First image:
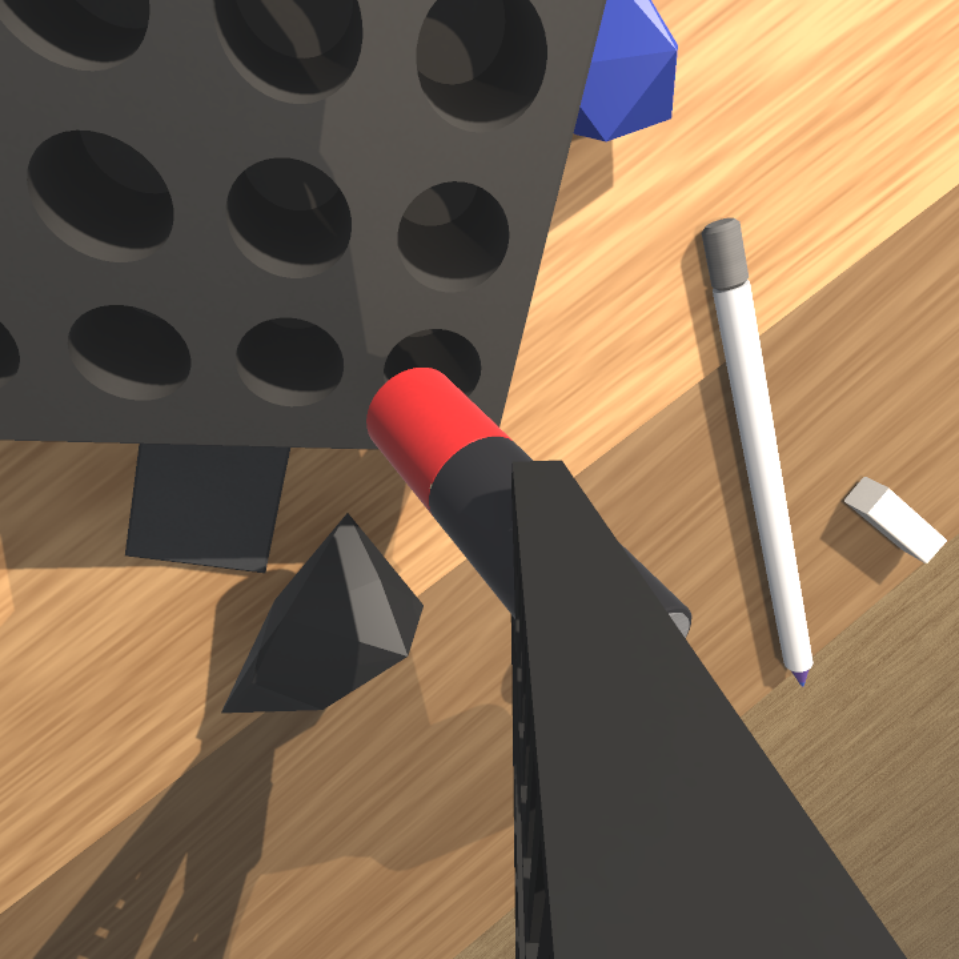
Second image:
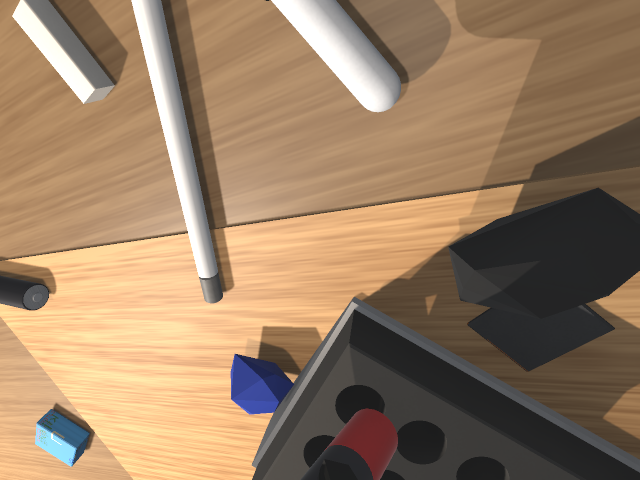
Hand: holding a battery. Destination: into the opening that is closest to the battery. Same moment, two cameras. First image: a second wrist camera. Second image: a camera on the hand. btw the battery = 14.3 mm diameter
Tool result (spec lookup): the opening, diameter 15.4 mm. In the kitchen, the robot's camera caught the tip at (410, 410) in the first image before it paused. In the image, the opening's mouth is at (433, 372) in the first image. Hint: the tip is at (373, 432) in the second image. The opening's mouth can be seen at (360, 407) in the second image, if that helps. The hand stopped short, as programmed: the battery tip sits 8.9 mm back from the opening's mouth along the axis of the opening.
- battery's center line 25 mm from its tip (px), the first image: (503, 512)
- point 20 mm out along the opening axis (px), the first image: (452, 454)
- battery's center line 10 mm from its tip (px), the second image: (360, 453)
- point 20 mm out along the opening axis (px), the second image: (356, 457)
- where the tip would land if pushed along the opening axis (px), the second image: (374, 412)
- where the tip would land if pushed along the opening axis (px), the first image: (404, 375)
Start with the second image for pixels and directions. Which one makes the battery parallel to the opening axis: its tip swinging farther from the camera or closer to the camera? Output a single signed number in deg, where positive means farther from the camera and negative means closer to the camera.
-6
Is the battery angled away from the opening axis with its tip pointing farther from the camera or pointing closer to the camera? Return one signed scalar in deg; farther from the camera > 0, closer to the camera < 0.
6
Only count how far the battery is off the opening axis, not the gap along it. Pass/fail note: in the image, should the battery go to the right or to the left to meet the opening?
To the left
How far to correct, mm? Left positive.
4.3 mm
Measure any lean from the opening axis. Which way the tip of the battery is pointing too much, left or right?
It points too much to the right.
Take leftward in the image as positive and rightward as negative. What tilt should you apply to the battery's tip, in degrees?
21°
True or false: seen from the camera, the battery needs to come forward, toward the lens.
True
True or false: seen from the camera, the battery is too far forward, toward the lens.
False
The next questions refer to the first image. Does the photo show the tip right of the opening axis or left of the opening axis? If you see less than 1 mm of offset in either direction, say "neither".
left
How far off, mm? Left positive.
4.5 mm
